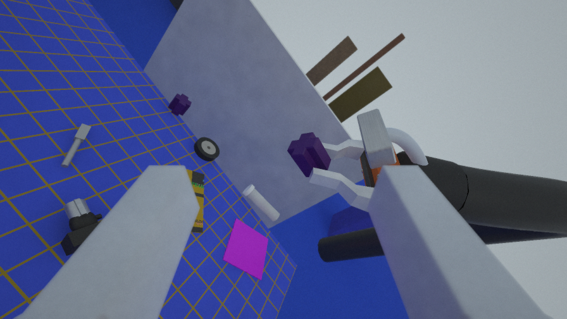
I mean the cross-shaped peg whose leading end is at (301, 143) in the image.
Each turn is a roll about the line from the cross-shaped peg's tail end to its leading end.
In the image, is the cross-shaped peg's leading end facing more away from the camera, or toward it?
toward

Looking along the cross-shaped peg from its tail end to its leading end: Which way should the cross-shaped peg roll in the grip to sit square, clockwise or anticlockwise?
clockwise

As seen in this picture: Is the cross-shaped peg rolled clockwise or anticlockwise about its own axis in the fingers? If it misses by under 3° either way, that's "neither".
clockwise
